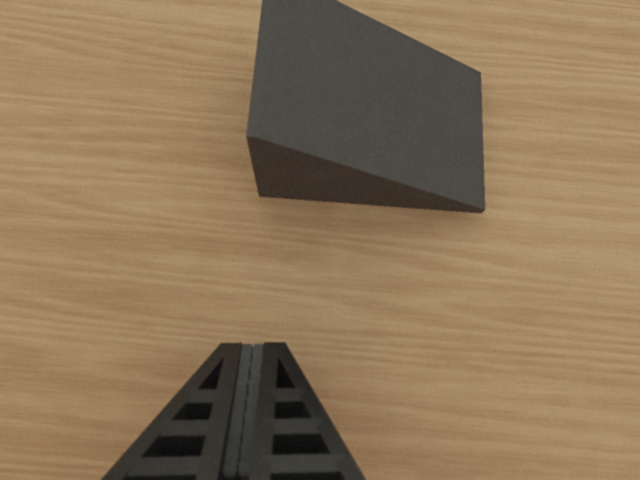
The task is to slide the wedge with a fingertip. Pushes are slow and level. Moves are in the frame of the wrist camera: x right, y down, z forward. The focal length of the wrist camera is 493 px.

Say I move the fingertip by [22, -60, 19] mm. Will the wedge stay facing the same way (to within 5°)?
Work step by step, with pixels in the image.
The push goes from [254, 369] to [348, 122].
In the image, it goes mostly up.
The center of mass is at [347, 110]. Projected to the push's height, it's at [345, 121].
The push's line passes through the center of mass.
Pushing up, through the center of mass, slides it with almost no turn.
Answer: Yes.
